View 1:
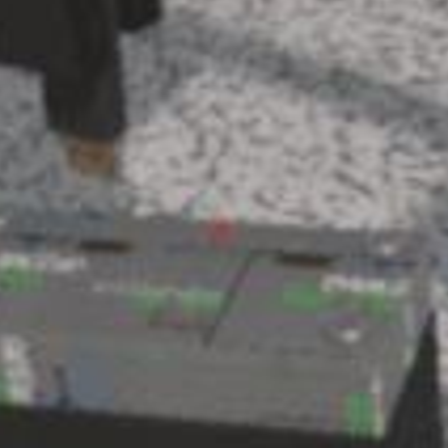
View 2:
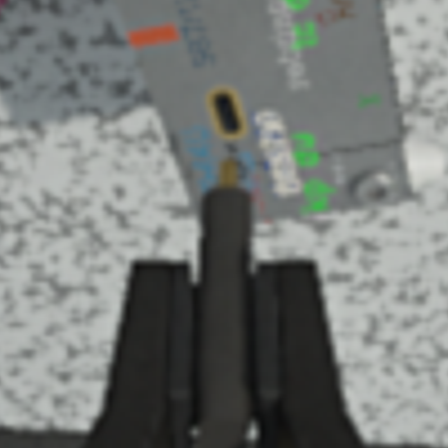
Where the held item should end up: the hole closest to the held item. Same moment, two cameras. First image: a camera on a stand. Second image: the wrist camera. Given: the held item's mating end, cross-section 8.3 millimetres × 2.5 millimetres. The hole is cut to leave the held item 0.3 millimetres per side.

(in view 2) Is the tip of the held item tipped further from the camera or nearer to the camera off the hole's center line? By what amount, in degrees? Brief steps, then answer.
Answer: Tip at (227, 180)
30 mm back along its center line: (223, 360)
If it were straight, that would be at (228, 367)
The difference has a component of 7.0 px nearer to the camera
At about 5.0 px/mm, that's 7.0 / 5.0 = 1.4 mm
Its rear end leans asin(1.4 / 30) = 3° that way, so its tip points further from the camera
Final answer: Further, 3°

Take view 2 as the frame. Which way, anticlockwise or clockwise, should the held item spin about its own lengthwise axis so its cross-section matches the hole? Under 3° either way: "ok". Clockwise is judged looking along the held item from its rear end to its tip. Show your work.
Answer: Across its tip, its midline runs from (218, 179) to (236, 180)
Matched to the hole, that would run from (219, 181) to (236, 178)
So it's rolled about 13° clockwise
Final answer: Anticlockwise
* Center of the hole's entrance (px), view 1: (103, 246)
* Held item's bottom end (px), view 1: (91, 170)
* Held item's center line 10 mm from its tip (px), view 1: (85, 110)
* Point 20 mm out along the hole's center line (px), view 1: (85, 129)
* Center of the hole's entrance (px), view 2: (226, 113)
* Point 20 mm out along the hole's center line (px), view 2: (227, 217)
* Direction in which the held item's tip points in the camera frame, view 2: [0.02, -0.61, 0.79]
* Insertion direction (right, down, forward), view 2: [0.00, -0.64, 0.77]
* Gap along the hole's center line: 13.2 mm
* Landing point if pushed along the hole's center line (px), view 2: (227, 113)
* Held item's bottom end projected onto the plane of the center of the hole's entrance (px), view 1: (103, 246)

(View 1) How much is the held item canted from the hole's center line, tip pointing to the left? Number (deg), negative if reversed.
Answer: 3

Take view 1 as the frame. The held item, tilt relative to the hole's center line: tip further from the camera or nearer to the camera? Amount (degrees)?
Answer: Further, 1°
